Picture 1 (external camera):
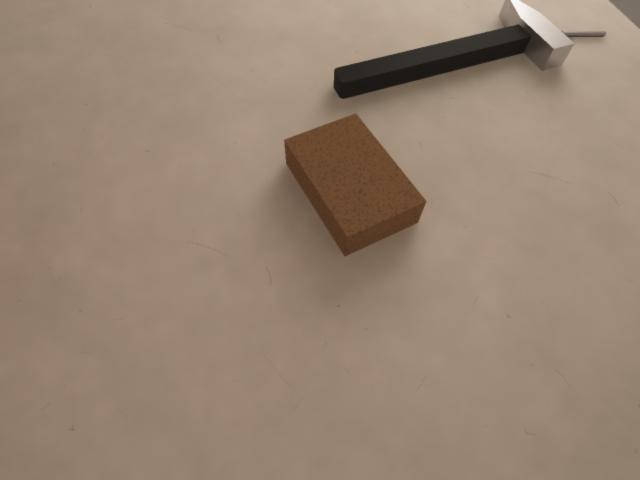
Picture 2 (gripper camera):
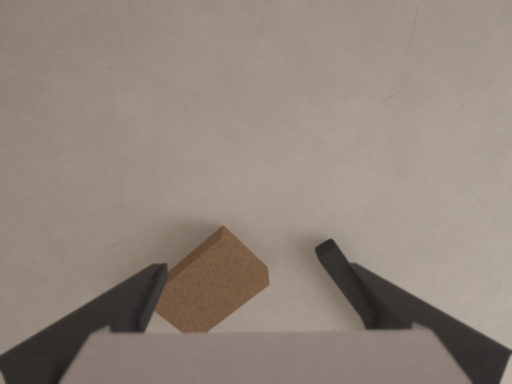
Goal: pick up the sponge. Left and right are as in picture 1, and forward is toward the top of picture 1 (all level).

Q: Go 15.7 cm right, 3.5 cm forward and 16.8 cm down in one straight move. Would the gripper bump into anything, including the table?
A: Yes
